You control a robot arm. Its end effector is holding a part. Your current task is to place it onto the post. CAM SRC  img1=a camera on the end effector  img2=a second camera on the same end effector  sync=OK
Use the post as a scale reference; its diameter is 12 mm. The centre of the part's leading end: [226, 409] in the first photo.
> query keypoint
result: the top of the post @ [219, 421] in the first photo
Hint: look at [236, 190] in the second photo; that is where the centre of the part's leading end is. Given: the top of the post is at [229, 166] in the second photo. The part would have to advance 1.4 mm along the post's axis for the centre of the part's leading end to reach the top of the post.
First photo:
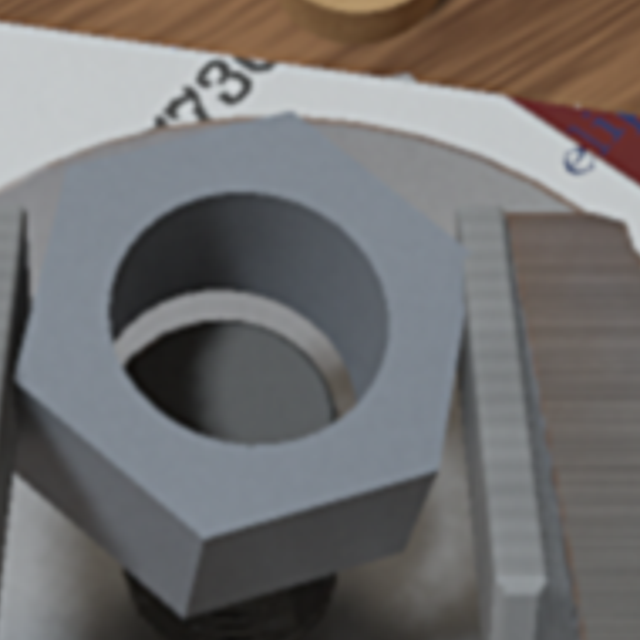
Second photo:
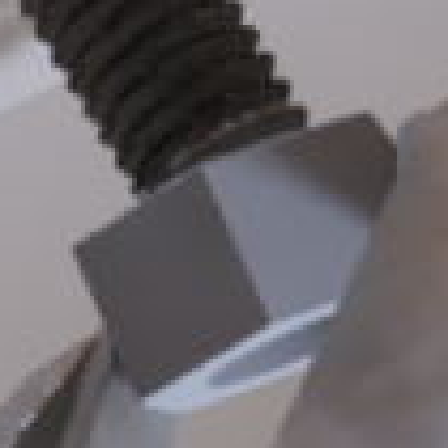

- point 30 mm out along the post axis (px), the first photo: [196, 104]
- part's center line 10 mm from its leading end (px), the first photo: [249, 317]
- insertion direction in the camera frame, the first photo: [0.02, 0.44, 0.90]
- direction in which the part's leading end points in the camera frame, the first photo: [-0.11, 0.44, 0.89]
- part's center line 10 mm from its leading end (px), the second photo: [303, 339]
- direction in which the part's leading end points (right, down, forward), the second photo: [-0.41, -0.90, 0.13]
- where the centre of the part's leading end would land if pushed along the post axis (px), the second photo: [224, 170]
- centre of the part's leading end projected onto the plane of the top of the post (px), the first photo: [227, 421]
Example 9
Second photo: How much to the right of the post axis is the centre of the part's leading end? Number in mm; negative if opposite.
-0.4
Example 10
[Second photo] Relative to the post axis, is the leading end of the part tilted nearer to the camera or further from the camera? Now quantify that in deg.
nearer, 2°
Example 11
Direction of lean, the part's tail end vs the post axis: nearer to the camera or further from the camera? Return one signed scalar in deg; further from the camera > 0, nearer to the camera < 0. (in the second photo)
2
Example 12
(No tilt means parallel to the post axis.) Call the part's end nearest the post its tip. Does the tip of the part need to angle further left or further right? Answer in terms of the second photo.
Further left
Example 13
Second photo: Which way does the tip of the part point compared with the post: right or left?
Right
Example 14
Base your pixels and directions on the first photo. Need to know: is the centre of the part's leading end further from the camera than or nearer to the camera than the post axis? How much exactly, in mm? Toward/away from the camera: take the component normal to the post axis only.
0.0 mm
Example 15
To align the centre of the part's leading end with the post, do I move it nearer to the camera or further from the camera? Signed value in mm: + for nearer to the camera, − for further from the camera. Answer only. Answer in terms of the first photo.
0.0
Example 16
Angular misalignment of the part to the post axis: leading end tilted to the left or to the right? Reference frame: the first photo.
left
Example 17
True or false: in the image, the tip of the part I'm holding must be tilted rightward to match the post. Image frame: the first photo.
True
